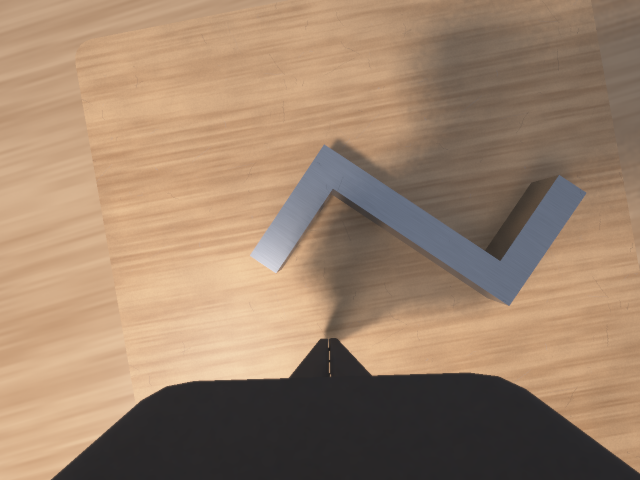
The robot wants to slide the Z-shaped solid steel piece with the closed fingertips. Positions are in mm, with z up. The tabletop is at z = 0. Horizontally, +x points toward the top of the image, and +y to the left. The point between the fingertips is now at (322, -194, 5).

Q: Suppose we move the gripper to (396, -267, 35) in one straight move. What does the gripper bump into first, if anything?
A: Nothing

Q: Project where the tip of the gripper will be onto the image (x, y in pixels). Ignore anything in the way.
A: (502, 200)

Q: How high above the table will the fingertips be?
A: 35 mm
